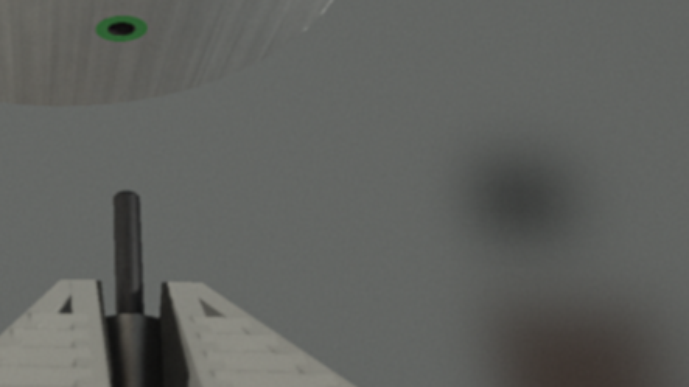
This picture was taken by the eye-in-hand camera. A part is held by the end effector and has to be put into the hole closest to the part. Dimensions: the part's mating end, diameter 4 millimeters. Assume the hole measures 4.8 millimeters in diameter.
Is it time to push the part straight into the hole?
Yes. It's lined up and straight, so guide it straight in.

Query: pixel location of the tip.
(126, 193)

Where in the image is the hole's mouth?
(121, 28)

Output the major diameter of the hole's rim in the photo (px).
29 px

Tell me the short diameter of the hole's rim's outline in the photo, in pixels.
14 px

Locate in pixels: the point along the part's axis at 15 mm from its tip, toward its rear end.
(129, 297)

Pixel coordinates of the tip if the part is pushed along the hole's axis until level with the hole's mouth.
(121, 29)

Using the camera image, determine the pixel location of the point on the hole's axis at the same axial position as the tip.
(126, 193)

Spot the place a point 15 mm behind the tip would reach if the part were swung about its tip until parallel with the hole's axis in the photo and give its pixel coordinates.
(129, 297)

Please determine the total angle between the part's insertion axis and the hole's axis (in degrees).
0°
